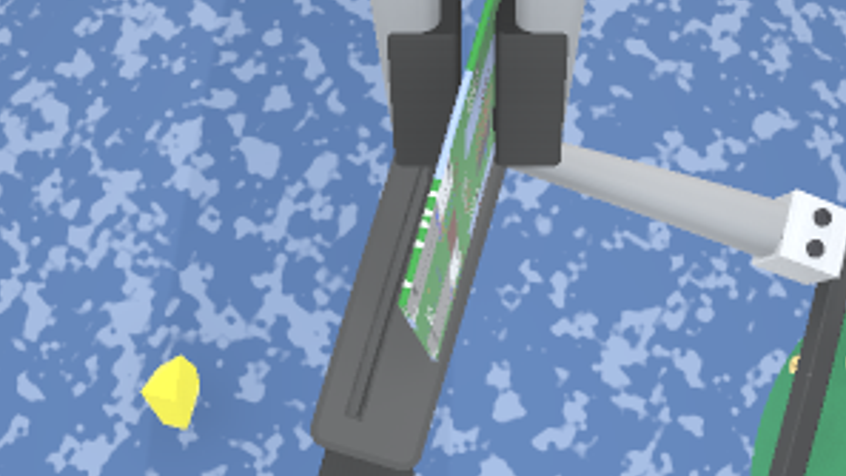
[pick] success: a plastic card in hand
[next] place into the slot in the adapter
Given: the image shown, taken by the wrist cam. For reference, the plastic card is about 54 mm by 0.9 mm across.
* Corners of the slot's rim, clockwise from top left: (430, 143), (442, 147), (360, 417), (348, 413)

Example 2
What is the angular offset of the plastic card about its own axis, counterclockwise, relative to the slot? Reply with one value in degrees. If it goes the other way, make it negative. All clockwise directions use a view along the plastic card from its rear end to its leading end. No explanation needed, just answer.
1.1
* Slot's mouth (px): (395, 277)
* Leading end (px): (471, 225)

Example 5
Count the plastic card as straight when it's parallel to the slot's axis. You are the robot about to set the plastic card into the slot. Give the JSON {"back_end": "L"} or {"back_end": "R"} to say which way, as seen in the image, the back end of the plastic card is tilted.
{"back_end": "L"}
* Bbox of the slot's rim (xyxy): [348, 143, 442, 417]

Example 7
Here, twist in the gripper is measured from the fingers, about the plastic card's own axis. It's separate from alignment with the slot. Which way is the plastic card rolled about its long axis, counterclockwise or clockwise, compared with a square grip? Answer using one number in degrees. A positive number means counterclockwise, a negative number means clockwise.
-15.1
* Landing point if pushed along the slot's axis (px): (470, 228)
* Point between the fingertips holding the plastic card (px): (477, 142)

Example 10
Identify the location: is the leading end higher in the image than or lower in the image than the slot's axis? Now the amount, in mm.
Higher, 10 mm

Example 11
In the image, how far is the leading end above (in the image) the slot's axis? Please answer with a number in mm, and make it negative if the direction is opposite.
10
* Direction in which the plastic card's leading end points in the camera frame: [0.01, 0.07, 1.00]

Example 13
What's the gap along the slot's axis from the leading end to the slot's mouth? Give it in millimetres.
Hard to tell when looking along the axis: about 0 to 15 mm. A look from the side would settle it.
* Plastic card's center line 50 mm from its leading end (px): (469, 157)

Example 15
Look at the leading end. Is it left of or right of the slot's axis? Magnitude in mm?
Right, 15 mm

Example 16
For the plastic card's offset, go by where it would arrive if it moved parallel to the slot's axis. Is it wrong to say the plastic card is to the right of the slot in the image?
No
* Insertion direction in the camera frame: [-0.06, 0.07, 1.00]
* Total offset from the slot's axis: 18 mm
